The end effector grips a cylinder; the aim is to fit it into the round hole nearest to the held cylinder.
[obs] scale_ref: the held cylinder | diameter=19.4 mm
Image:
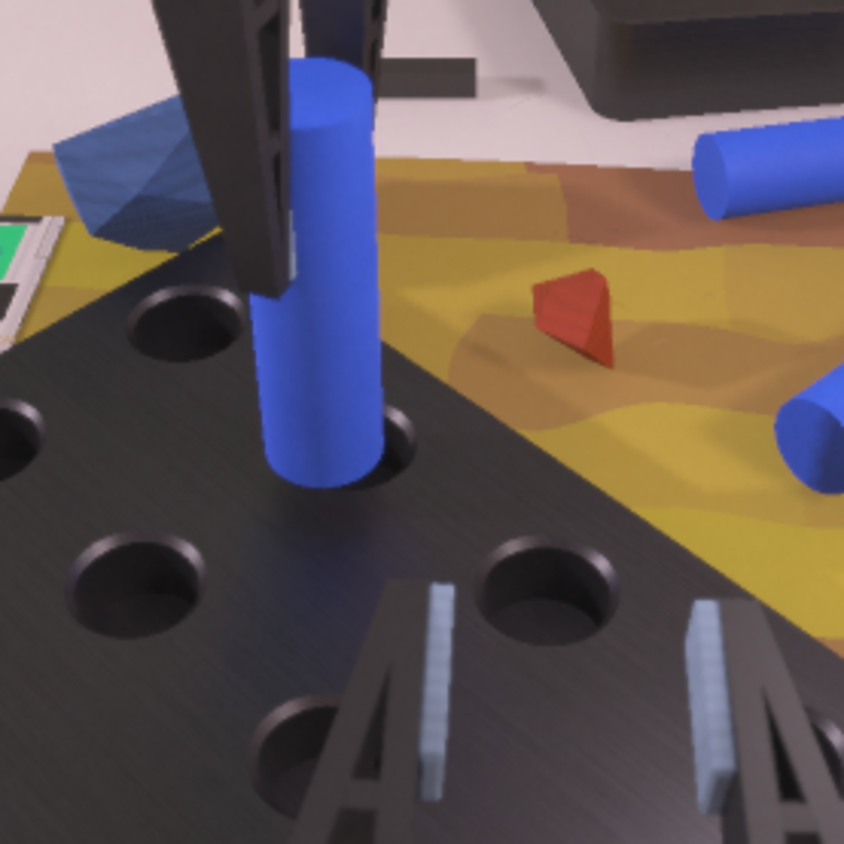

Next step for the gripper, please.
Shift the cylinder 4 mm right and 8 mm farther from the camera. Then slide it straight in.
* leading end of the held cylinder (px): (324, 445)
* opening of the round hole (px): (349, 443)
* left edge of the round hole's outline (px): (290, 446)
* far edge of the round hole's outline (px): (347, 403)
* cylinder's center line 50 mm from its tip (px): (307, 193)
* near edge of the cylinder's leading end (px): (326, 487)
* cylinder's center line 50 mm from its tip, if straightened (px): (307, 193)
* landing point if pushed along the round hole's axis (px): (326, 478)
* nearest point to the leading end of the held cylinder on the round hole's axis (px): (348, 409)
